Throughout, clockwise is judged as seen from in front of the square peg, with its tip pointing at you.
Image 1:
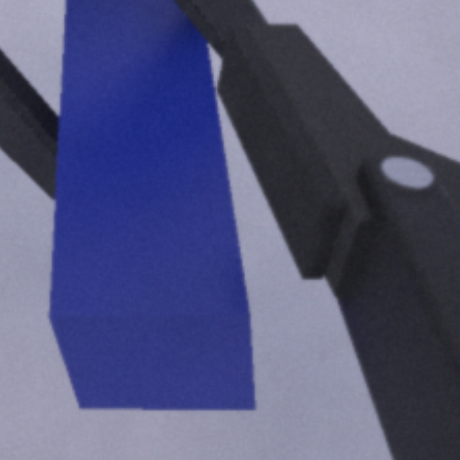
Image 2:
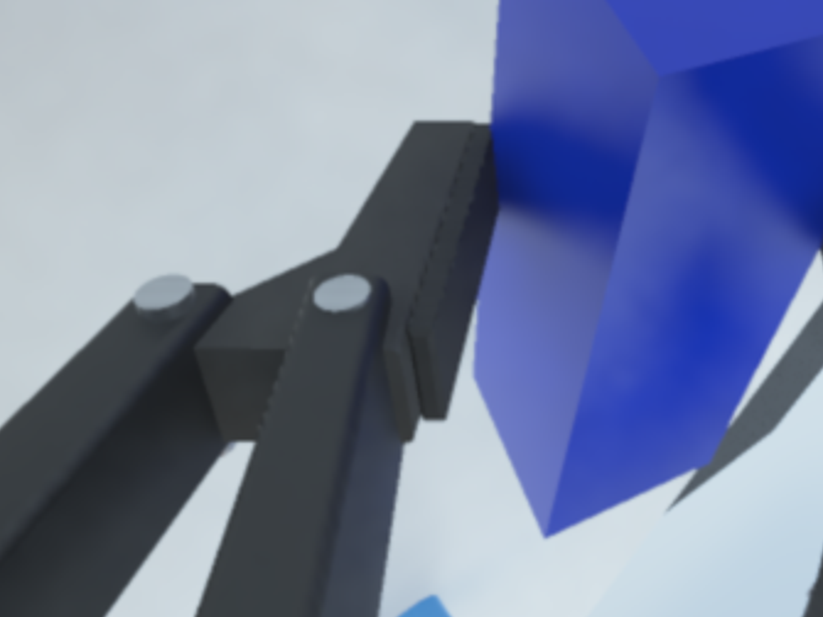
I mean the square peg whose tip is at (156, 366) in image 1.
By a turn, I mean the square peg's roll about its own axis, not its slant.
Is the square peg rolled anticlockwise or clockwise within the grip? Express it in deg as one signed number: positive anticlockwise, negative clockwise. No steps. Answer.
-29
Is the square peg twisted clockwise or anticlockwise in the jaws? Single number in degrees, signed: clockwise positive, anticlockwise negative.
29
